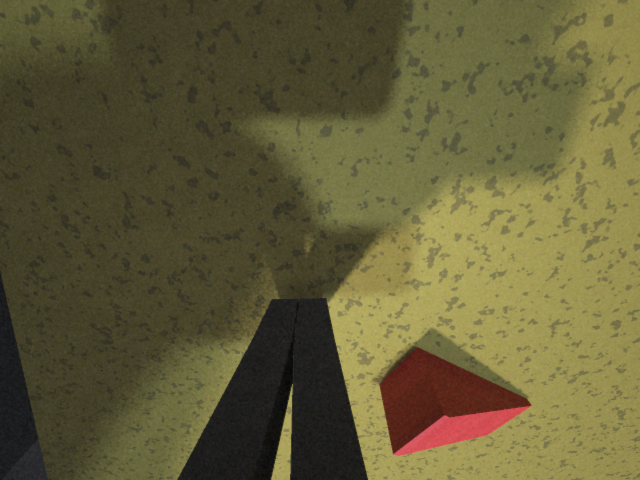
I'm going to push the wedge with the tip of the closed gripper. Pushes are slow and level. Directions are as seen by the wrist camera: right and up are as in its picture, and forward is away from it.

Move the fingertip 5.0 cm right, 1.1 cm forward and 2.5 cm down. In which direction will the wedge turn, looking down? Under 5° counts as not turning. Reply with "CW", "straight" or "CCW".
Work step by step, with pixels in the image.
The push goes from [300, 312] to [439, 373].
In the image, it goes mostly right.
The center of mass is at [448, 406].
The push's line passes above the center of mass.
Pushing right, above the center of mass, turns it clockwise.
Answer: CW

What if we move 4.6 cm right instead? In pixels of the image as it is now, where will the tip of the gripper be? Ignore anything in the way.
[444, 312]

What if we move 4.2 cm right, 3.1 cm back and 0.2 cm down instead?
[497, 364]
